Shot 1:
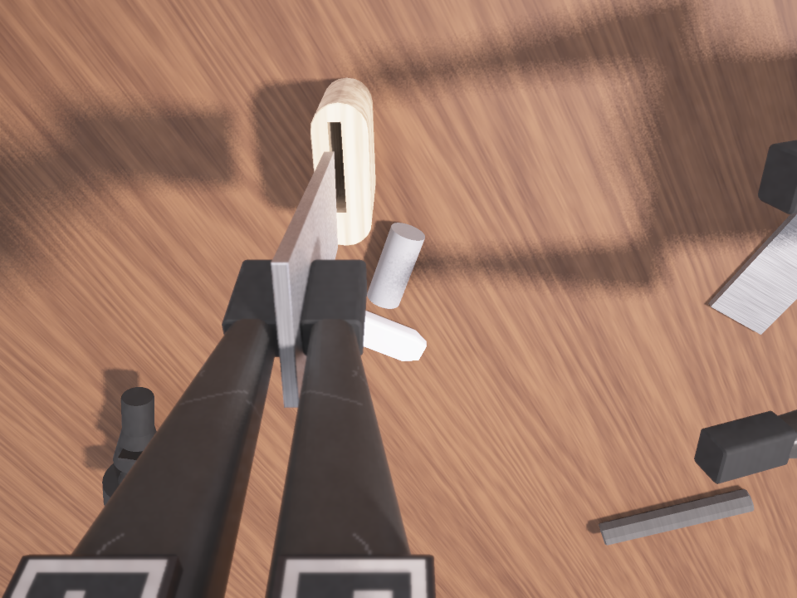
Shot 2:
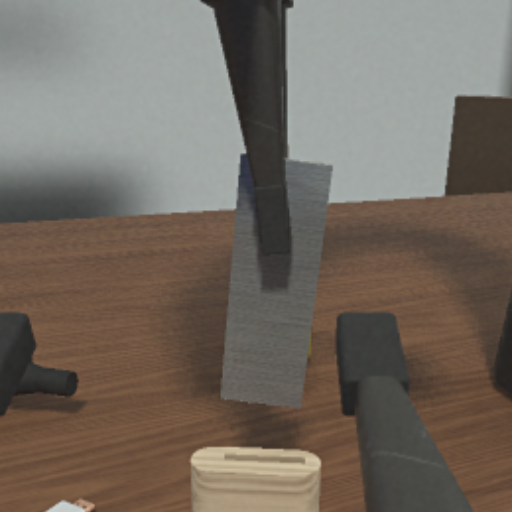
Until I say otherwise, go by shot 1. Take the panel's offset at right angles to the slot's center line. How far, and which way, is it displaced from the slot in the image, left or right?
1 mm right
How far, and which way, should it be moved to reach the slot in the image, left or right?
1 mm left
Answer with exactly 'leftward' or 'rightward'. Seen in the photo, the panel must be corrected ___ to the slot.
leftward
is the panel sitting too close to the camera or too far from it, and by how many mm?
too far from the camera, 2 mm
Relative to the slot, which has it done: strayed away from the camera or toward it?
away
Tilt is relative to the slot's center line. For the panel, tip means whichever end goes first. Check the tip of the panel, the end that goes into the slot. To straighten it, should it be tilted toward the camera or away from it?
Toward the camera
